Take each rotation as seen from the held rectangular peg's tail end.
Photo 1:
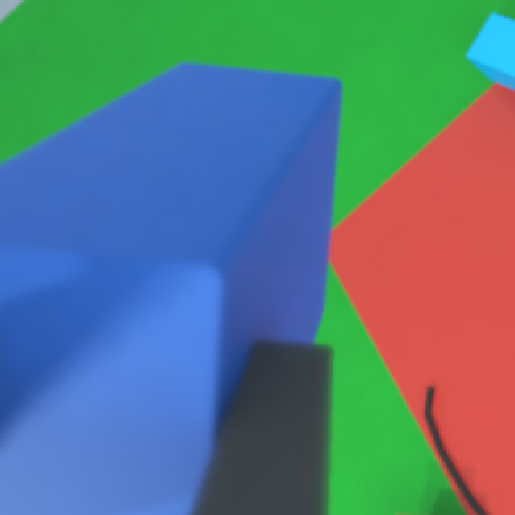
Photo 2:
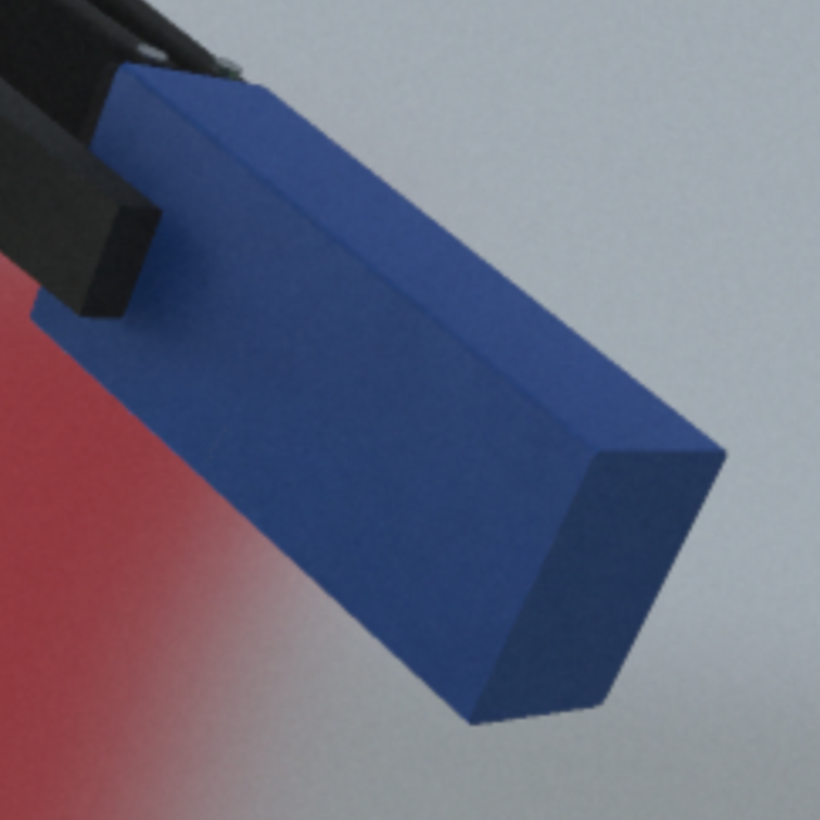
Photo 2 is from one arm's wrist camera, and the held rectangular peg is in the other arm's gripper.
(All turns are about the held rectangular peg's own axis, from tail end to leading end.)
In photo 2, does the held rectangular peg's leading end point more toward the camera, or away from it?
Toward

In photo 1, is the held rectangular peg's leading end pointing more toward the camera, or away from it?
Away
